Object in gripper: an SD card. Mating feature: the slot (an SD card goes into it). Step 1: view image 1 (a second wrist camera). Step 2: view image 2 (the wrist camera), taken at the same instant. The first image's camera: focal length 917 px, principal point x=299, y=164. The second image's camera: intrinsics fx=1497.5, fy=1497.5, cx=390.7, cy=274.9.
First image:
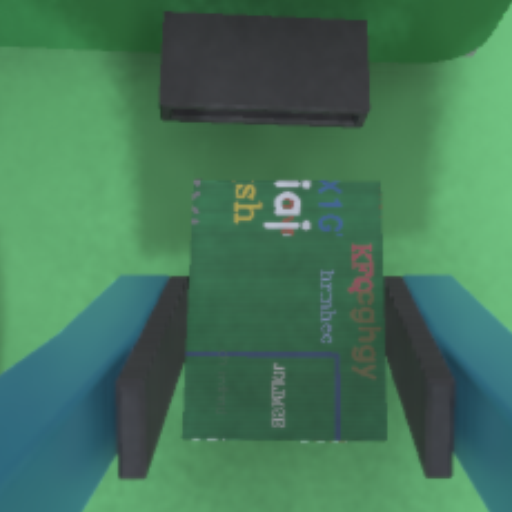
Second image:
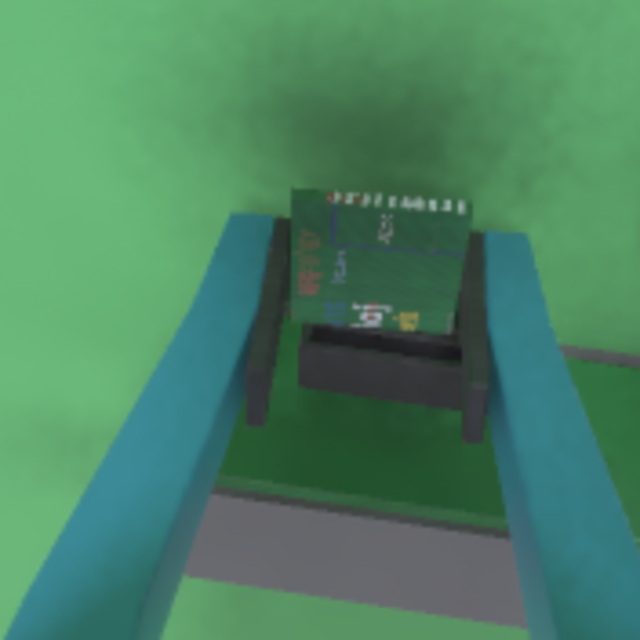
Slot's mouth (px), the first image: x=264, y=117
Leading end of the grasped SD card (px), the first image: x=287, y=182
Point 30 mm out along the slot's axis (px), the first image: x=262, y=340
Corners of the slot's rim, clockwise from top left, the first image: x=172, y=110, x=355, y=116, x=352, y=124, x=172, y=118
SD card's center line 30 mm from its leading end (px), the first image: x=285, y=423
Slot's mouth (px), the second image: x=390, y=343
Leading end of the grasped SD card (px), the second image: x=371, y=322
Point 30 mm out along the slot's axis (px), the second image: x=399, y=239
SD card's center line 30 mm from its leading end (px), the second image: x=381, y=209
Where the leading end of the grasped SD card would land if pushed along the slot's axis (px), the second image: x=369, y=354
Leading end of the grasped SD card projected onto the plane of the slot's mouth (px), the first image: x=287, y=110
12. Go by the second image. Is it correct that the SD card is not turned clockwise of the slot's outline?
Yes
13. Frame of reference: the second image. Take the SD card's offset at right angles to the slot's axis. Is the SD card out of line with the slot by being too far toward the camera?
Yes
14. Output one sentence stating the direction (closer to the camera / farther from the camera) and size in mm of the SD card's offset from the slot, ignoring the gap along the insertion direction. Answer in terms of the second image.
The SD card is 2.2 mm closer to the camera.
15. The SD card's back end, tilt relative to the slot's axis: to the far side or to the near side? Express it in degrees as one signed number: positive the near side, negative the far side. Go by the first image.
0
